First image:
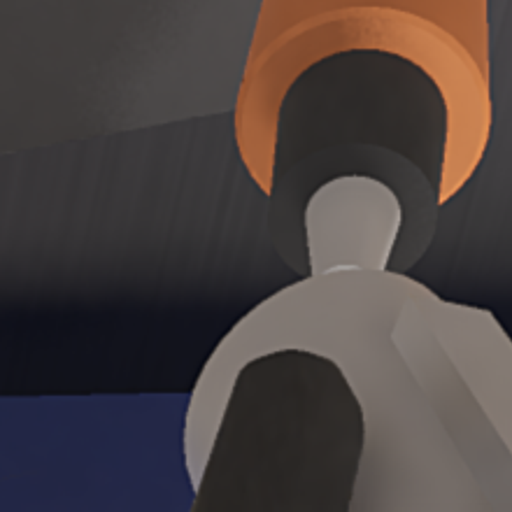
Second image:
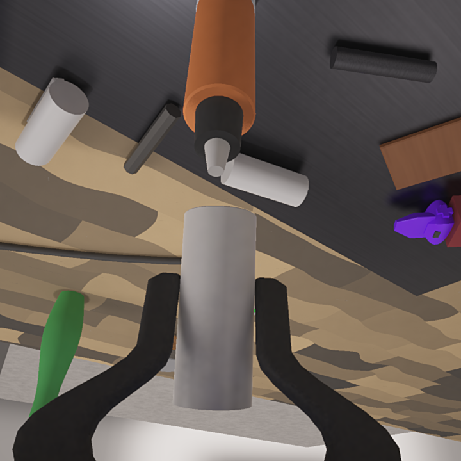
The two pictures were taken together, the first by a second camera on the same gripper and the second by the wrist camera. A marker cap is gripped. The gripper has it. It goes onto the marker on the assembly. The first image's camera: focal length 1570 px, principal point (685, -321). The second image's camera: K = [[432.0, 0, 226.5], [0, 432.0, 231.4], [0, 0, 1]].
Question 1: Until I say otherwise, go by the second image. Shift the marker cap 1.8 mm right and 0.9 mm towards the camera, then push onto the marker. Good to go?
Not yet. That move goes the wrong way. Tilt the marker cap's rear end 21° towards the camera, pivoting on its leading end. Shift the marker cap 1.8 mm left and 0.9 mm towards the camera. Then guide it straight on.
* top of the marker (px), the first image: (345, 290)
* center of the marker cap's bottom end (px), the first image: (330, 404)
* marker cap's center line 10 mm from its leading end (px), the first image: (377, 499)
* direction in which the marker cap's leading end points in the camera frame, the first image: [-0.45, -0.12, 0.88]
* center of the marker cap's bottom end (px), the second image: (220, 215)
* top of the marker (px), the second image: (215, 171)
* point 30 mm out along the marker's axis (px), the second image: (209, 274)
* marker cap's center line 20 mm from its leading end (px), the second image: (216, 299)
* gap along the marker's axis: 13.4 mm
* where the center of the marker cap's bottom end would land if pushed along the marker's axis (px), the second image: (222, 173)
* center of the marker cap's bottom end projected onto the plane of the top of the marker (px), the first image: (346, 265)
